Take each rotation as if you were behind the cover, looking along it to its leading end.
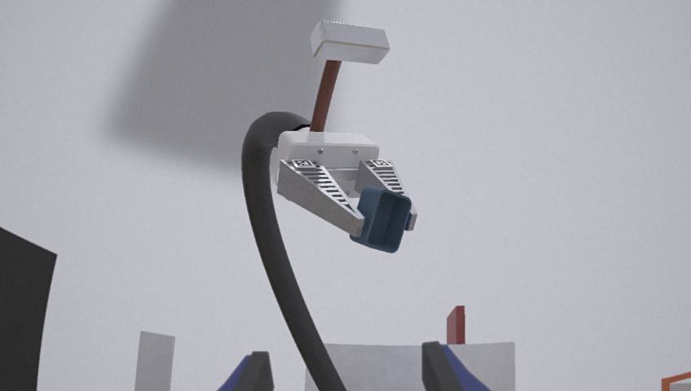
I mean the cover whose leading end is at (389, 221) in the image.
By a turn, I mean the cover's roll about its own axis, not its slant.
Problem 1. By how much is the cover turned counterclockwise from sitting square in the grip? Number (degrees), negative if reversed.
19
